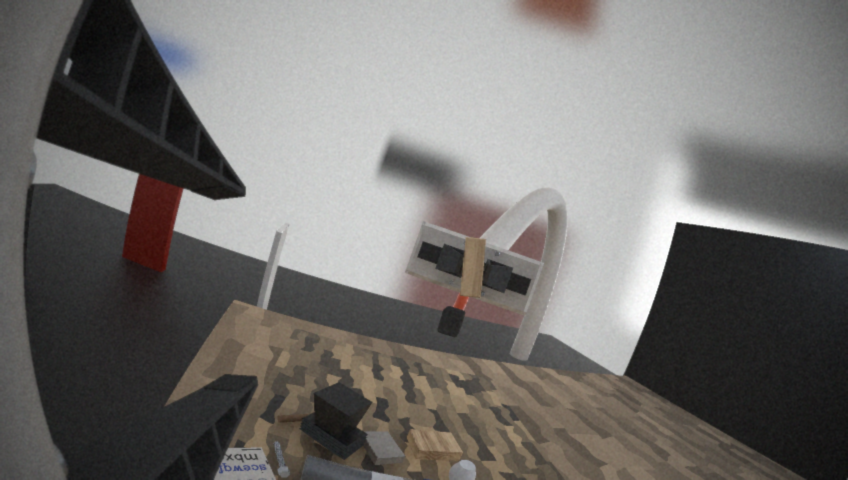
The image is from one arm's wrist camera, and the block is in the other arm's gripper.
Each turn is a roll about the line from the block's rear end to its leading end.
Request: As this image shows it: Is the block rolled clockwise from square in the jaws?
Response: No

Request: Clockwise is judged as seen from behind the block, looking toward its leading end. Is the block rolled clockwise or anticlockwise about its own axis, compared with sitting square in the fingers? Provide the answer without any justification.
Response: Clockwise

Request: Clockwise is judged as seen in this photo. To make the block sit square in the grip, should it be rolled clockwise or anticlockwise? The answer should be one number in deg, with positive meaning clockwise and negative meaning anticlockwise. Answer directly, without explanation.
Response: +13.8

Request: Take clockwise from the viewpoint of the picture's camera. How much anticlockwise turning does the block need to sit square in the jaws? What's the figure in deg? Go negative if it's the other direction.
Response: -13.8
